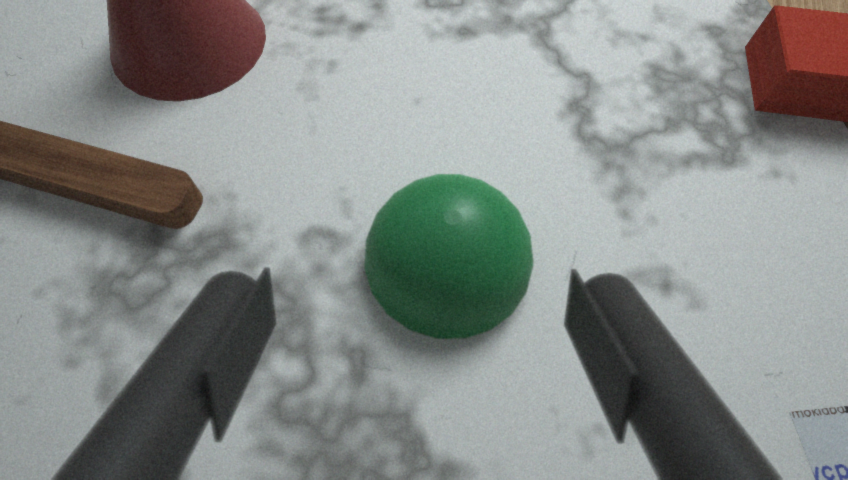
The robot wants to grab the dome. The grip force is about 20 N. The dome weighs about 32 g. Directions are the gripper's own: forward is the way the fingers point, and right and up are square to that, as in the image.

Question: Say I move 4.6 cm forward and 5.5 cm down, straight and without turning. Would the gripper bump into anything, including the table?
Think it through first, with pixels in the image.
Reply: Path of the gripper's tip: (420, 296) to (420, 372)
Height above the table: 6.6 cm to -0.6 cm
After 6.1 cm, a finger hits the table at (321, 381).
Answer: Yes.

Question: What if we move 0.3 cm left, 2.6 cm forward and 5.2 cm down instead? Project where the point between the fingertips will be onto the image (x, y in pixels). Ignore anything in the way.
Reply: (410, 406)

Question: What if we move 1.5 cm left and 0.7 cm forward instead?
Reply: (351, 281)

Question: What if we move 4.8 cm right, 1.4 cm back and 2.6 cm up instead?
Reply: (707, 205)

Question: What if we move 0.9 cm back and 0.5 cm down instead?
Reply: (420, 341)
